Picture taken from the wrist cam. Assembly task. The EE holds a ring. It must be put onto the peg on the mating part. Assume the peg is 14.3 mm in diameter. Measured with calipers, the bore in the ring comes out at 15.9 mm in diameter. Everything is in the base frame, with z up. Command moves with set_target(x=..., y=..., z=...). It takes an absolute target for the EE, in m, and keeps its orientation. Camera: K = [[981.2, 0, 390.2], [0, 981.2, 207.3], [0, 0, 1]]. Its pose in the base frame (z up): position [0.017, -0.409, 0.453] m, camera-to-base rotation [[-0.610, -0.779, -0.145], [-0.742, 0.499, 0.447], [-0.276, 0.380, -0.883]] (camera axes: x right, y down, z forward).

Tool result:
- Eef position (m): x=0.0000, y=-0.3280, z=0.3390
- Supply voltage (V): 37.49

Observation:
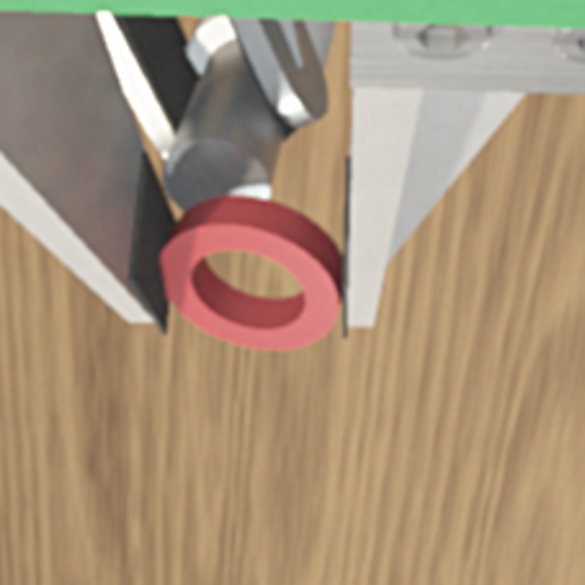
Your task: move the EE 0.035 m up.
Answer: set_target(x=0.0000, y=-0.3280, z=0.3740)
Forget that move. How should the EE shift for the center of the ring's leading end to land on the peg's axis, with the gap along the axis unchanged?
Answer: set_target(x=0.0111, y=-0.3314, z=0.3428)
